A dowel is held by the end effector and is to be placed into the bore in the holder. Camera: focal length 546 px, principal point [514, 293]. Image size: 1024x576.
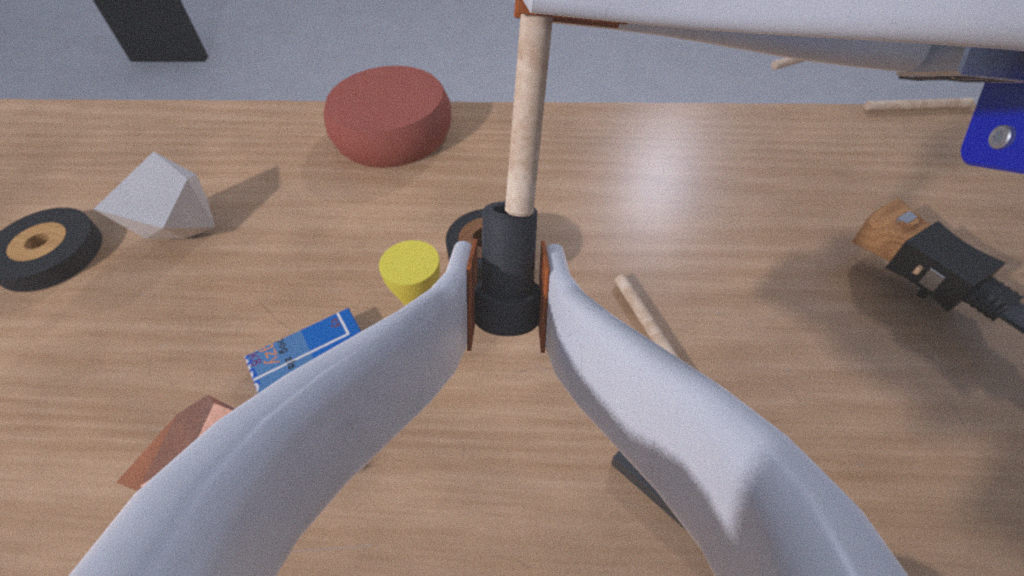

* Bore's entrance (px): [510, 208]
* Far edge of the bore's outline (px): [510, 203]
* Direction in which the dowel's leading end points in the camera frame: [-0.09, 0.93, 0.35]
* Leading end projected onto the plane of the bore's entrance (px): [519, 215]
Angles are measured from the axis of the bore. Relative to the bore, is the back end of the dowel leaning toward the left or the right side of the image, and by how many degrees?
Toward the right side, 3 degrees
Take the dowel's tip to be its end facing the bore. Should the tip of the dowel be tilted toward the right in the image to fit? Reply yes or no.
yes
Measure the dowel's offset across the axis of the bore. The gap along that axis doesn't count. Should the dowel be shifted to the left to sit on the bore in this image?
Yes
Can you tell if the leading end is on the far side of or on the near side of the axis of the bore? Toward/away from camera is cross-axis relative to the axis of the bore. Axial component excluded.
Near side
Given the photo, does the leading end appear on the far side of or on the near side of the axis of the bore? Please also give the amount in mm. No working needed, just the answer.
Near side, 4.1 mm
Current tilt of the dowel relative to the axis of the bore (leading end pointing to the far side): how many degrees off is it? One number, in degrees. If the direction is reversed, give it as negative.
-6
